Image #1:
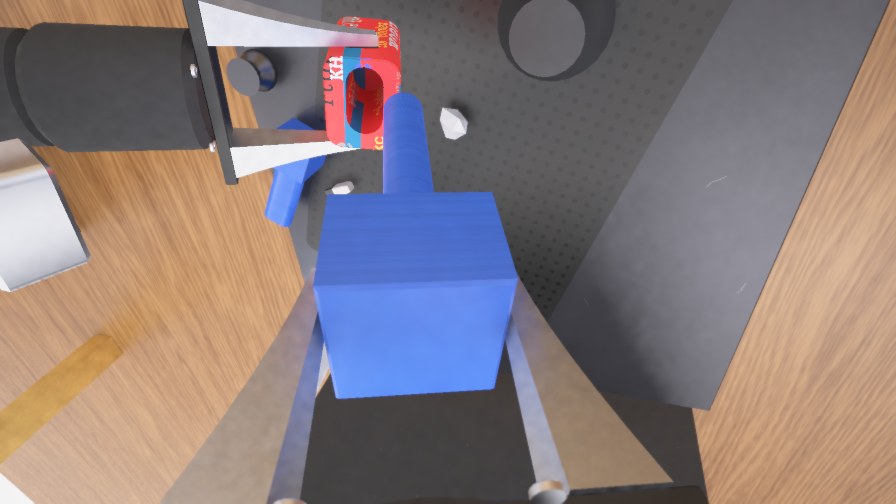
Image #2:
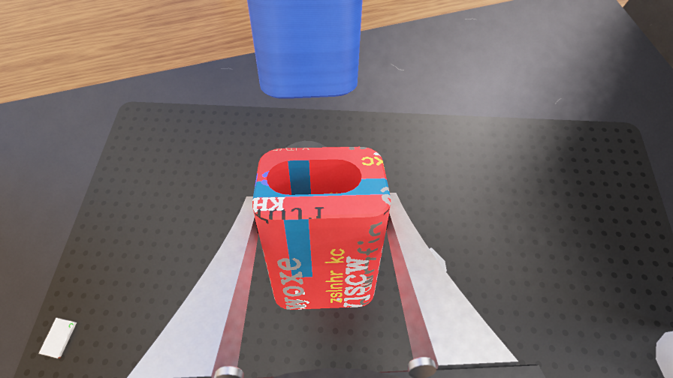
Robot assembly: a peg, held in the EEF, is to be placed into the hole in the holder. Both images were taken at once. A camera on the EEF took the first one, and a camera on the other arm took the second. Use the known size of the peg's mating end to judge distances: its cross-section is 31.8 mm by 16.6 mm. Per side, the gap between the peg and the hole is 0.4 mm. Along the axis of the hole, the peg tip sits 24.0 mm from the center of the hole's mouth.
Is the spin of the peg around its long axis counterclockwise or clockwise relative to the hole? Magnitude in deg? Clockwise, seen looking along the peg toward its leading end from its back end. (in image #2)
Counterclockwise, 4 deg
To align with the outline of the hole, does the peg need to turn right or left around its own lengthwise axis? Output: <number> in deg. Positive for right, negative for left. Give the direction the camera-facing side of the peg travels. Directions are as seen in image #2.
-4
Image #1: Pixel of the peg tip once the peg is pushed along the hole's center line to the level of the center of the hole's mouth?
(402, 103)
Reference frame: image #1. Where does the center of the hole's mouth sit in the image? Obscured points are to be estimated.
(364, 102)
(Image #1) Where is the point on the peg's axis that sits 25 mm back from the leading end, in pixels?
(405, 156)
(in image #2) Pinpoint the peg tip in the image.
(309, 86)
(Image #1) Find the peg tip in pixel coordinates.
(403, 127)
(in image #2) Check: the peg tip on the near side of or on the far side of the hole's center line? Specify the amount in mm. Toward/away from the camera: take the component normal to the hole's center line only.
Far side, 18 mm
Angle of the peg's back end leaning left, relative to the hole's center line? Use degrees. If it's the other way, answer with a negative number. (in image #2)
0
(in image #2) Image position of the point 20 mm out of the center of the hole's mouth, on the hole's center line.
(312, 127)
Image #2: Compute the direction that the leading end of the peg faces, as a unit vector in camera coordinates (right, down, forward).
[-0.02, 0.71, 0.70]
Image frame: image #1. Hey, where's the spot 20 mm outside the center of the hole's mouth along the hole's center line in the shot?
(362, 121)
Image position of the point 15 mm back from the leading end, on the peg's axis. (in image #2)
(307, 40)
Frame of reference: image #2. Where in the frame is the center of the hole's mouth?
(314, 176)
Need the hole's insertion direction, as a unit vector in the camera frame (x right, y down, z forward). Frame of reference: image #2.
[-0.01, 0.71, 0.71]
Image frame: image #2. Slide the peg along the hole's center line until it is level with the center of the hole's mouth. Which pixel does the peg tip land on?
(312, 144)
